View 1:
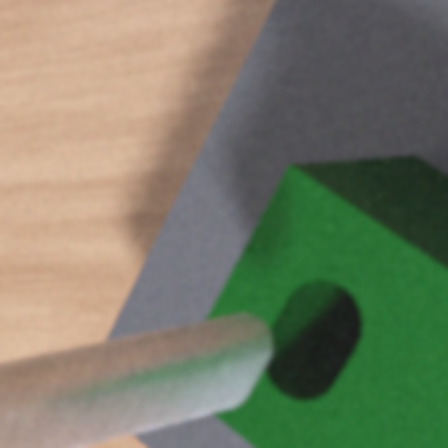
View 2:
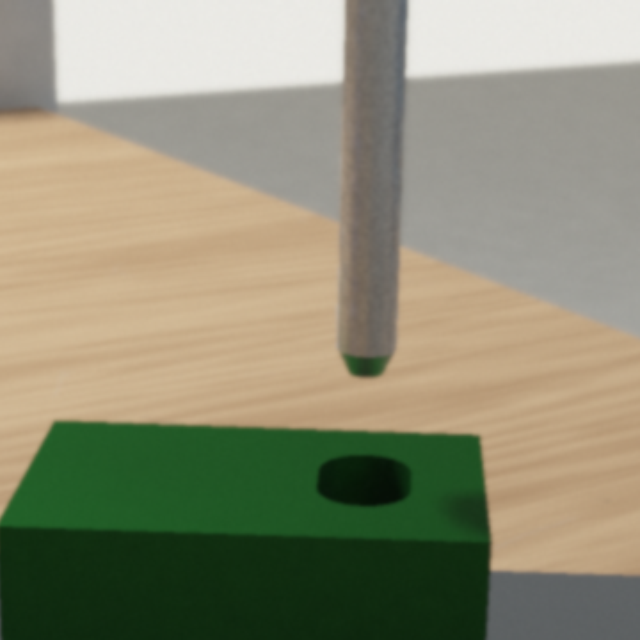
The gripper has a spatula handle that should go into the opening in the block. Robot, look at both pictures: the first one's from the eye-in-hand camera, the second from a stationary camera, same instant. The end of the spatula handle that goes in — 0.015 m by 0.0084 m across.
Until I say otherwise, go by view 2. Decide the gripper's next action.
It's lined up and straight, so push it straight in.
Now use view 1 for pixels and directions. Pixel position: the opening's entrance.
(311, 341)
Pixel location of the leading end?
(250, 357)
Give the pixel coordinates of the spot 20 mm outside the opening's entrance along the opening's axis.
(238, 358)
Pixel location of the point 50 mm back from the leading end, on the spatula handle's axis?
(27, 410)
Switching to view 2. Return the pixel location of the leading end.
(366, 367)
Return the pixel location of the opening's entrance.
(364, 479)
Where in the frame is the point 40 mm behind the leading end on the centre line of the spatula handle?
(374, 83)
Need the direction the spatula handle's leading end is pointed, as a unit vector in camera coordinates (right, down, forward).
[-0.04, 0.94, 0.34]
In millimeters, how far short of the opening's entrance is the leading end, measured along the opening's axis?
17.0 mm
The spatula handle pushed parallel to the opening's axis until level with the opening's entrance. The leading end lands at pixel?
(363, 479)
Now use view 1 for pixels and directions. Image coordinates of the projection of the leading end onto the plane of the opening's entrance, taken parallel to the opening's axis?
(311, 343)
